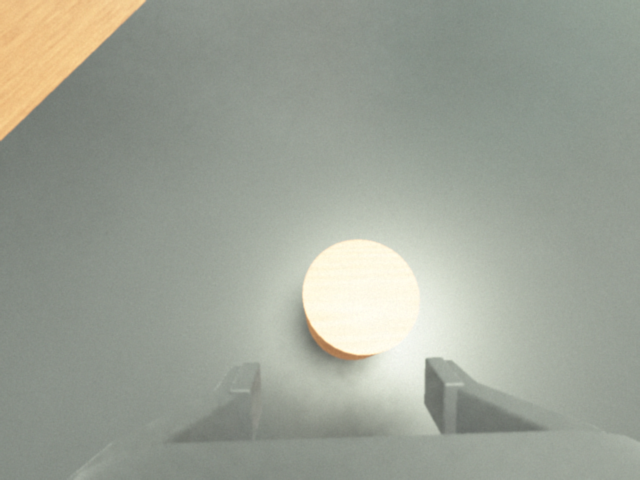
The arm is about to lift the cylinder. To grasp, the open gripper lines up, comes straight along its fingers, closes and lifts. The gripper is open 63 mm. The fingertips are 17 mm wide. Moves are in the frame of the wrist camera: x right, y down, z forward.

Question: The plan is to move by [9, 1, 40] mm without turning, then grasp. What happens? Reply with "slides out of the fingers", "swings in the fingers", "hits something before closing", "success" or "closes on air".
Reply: slides out of the fingers

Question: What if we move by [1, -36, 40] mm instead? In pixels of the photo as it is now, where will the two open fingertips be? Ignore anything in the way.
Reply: [278, 279] and [400, 276]

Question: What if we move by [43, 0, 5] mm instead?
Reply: [371, 379] and [526, 375]
